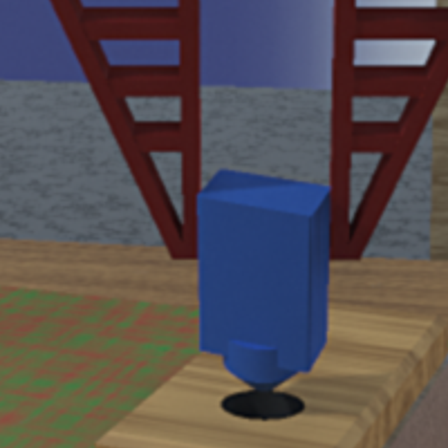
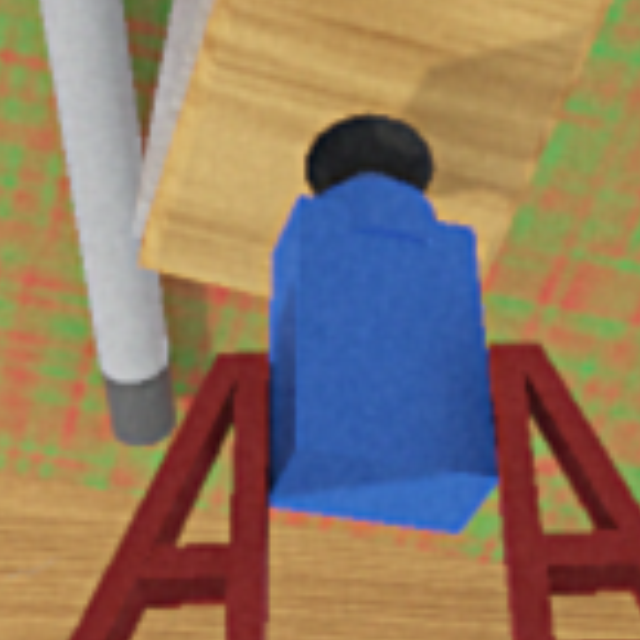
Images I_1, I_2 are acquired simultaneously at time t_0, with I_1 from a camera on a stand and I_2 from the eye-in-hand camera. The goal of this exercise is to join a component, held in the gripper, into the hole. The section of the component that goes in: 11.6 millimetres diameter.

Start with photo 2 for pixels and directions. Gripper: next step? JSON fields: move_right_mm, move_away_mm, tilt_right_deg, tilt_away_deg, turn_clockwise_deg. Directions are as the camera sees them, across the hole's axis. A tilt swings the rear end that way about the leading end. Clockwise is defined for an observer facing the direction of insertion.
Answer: {"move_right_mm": -0.1, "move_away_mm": 0.0, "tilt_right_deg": 0, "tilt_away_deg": -14, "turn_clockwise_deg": 0}
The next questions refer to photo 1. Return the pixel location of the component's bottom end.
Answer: [263, 381]
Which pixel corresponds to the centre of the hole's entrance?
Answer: [262, 404]
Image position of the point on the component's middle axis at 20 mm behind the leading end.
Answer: [264, 258]
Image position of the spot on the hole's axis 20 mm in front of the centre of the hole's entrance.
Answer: [263, 269]
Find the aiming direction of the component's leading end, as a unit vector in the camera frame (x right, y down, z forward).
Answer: [0.02, 0.92, 0.38]
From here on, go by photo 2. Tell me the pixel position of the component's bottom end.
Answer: [370, 190]
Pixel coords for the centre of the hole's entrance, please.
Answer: [368, 168]
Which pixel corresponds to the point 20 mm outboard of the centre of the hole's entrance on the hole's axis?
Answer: [374, 308]
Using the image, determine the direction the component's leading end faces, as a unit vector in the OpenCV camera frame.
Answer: [-0.02, -0.71, 0.71]
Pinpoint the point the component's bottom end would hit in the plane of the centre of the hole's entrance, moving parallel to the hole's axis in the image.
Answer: [369, 168]
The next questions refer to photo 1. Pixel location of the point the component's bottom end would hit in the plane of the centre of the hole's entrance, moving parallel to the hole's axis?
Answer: [263, 404]
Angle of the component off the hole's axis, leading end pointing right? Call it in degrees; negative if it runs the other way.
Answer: 0
